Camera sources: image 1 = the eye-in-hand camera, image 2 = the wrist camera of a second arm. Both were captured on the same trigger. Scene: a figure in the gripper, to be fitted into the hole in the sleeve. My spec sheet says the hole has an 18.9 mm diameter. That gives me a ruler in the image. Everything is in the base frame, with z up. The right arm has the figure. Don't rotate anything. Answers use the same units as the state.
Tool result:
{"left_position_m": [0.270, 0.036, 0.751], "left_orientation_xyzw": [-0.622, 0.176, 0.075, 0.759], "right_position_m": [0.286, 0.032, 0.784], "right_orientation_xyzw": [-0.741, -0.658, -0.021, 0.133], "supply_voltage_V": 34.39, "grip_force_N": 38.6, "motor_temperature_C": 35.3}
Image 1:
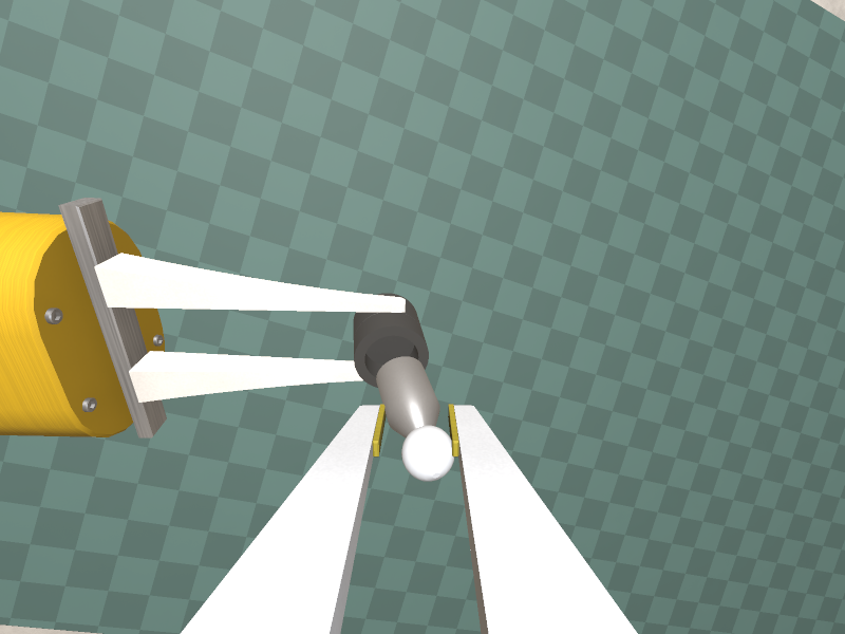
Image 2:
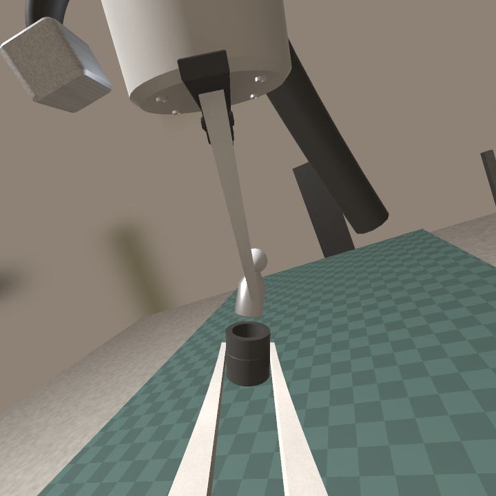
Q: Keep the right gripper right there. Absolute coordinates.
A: [0.286, 0.032, 0.784]
